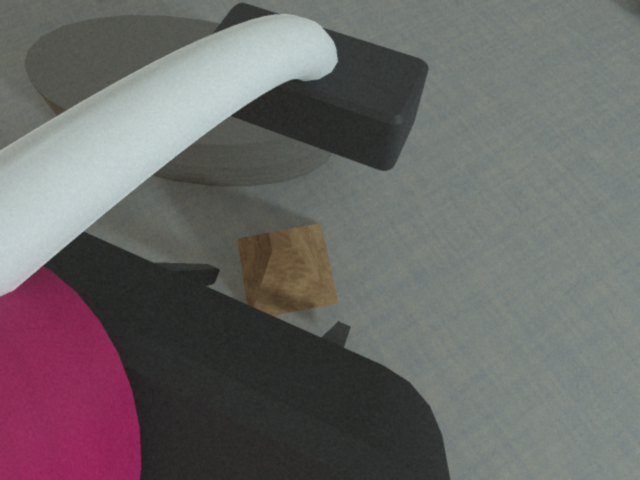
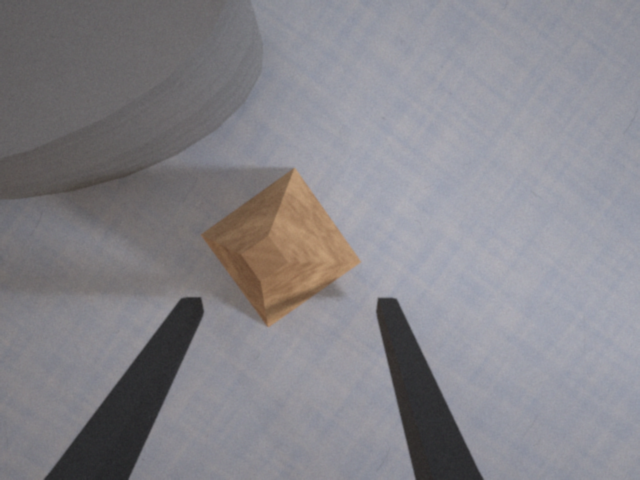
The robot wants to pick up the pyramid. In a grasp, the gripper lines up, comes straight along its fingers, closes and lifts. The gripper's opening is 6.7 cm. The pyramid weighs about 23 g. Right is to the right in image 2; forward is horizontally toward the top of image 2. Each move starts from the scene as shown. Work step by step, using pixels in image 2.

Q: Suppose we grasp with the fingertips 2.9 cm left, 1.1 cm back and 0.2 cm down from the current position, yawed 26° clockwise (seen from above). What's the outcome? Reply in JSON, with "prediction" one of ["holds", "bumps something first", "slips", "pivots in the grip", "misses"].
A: Open fingertips: (139, 293) and (294, 365)
Their height above the table: 0.7 cm
Way in: clear.
Between the pads: nothing. They close 0.9 cm short of it.
Answer: {"prediction": "misses"}

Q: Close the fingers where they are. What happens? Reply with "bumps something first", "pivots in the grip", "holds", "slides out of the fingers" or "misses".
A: Open fingertips: (202, 304) and (376, 304)
Their height above the table: 1.0 cm
Way in: clear.
The fingers overlap it by 0.8 cm from their tips.
They meet a corner or a slope.
That's too steep for friction to hold.
Answer: slides out of the fingers
